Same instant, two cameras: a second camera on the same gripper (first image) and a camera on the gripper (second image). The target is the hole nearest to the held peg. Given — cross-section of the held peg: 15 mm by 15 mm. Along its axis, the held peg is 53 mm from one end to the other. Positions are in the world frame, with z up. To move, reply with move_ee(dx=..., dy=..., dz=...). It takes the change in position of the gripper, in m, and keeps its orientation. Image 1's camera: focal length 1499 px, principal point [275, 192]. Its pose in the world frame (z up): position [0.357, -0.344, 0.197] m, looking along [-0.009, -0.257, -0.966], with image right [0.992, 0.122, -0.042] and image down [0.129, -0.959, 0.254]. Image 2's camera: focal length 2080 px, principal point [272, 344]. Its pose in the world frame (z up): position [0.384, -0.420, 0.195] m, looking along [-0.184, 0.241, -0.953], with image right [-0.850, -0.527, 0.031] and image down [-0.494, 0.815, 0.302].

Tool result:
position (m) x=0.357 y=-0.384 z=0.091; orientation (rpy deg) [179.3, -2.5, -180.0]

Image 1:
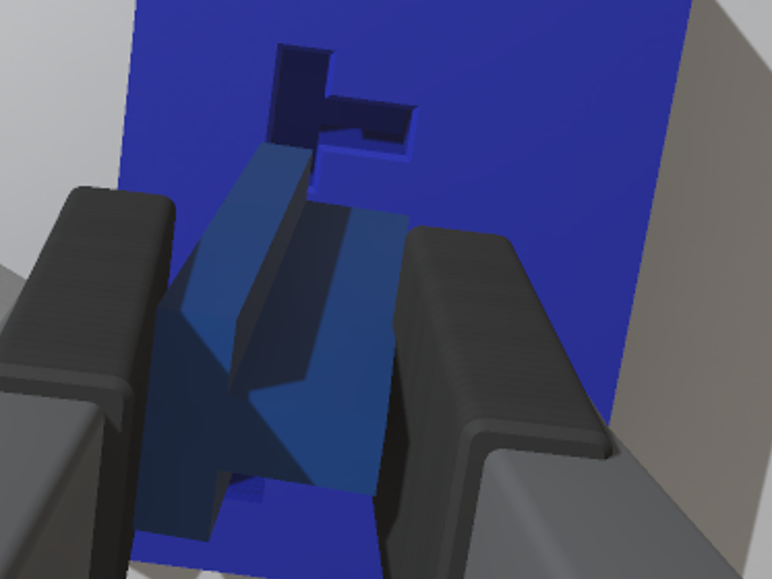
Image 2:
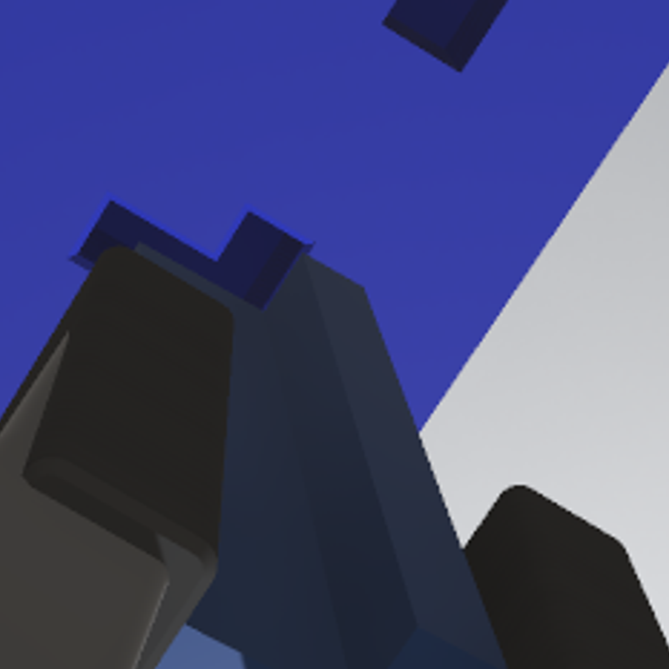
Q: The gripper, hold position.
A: move_ee(dx=0.000, dy=0.000, dz=0.000)

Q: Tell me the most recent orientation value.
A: [179.3, -2.5, -180.0]
